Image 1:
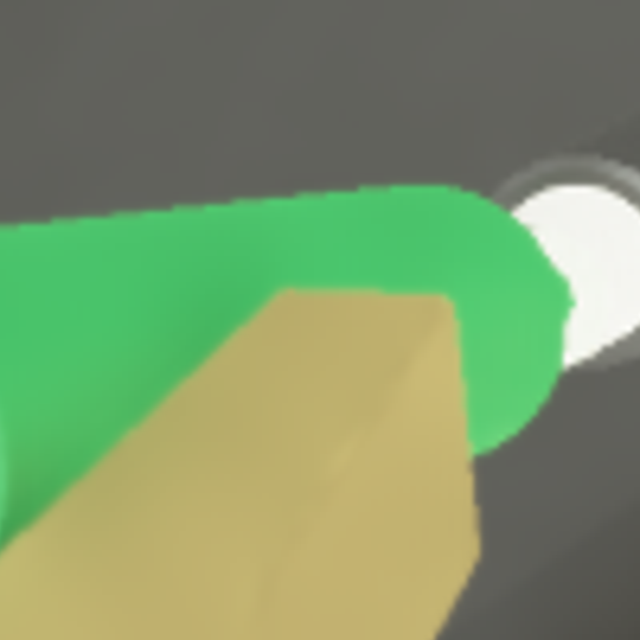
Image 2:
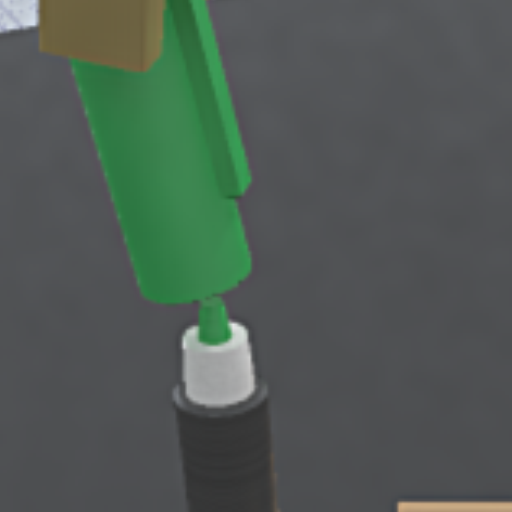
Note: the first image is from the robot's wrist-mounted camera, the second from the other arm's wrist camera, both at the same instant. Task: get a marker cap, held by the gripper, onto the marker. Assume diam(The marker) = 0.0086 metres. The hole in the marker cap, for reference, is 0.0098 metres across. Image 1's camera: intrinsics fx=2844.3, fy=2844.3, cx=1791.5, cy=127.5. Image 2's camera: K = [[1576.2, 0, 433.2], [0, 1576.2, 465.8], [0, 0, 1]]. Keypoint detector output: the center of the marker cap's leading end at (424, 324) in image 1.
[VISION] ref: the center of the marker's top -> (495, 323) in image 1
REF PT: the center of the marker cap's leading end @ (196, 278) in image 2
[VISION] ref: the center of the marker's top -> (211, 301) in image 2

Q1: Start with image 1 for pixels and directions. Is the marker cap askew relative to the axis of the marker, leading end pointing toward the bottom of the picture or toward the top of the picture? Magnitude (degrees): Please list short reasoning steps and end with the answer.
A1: Leading end at (424, 324)
30 mm back along its center line: (112, 396)
If it were straight, that would be at (101, 530)
The difference has a component of 130.3 px toward the top of the picture
At about 25.94 px/mm, that's 130.3 / 25.94 = 5.0 mm
Its back end leans asin(5.0 / 30) = 10° that way, so its leading end points toward the bottom of the picture
=> 10° down
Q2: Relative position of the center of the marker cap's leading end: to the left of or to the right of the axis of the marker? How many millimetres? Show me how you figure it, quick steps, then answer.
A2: Leading end at (424, 324), marker at (495, 323)
Gap along the axis ≈ 3.9 mm
Pushed straight on, it lands at (456, 304)
Its miss has a component of 36.9 px left
Scale that way ≈ 20.98 px/mm
Offset = 36.9 / 20.98 = 1.8 mm
=> 1.8 mm left
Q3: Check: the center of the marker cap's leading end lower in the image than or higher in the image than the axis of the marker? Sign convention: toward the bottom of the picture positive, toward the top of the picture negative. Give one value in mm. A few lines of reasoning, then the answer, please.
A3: Leading end at (424, 324), marker at (495, 323)
Gap along the axis ≈ 3.9 mm
Pushed straight on, it lands at (456, 304)
Its miss has a component of 19.7 px toward the top of the picture
Scale that way ≈ 19.85 px/mm
Offset = 19.7 / 19.85 = 1.0 mm
=> -1.0
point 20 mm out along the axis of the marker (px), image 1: (316, 444)
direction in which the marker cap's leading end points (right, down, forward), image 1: [-0.09, -0.02, 1.00]
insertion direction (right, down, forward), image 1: [-0.07, -0.19, 0.98]
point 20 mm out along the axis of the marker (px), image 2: (194, 144)
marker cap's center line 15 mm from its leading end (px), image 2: (162, 159)
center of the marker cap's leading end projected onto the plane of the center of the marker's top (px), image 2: (200, 308)
